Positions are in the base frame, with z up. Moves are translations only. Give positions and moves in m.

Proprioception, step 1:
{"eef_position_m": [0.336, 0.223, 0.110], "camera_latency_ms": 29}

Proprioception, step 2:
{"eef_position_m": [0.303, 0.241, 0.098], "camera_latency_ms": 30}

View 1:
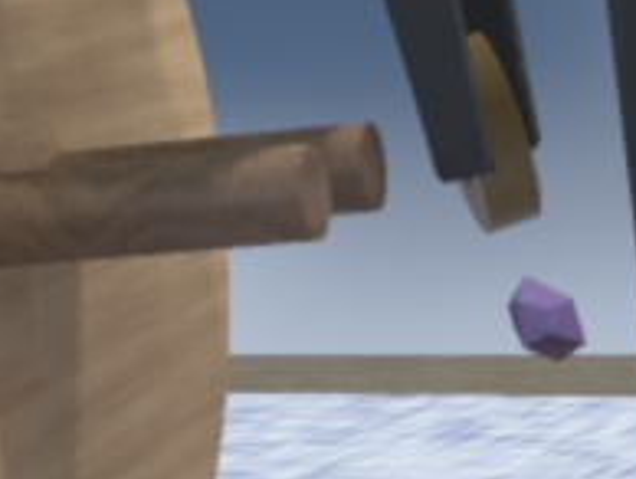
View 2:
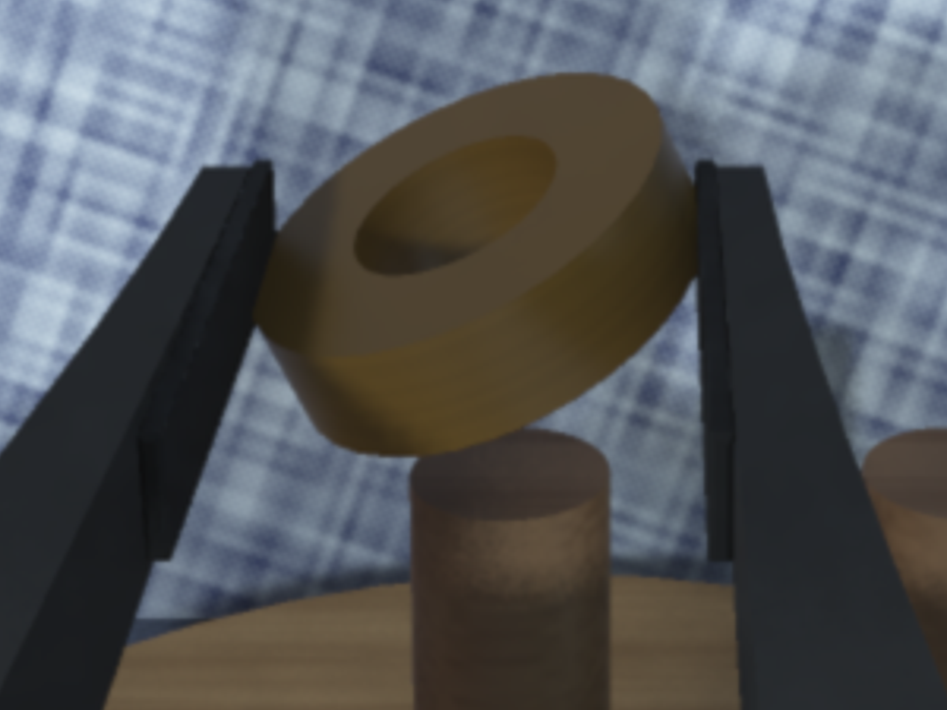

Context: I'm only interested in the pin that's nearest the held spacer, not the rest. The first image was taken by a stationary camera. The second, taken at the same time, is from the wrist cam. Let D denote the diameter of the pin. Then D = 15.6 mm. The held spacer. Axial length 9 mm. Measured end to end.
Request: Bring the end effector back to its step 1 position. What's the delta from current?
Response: [0.033, -0.018, 0.012]
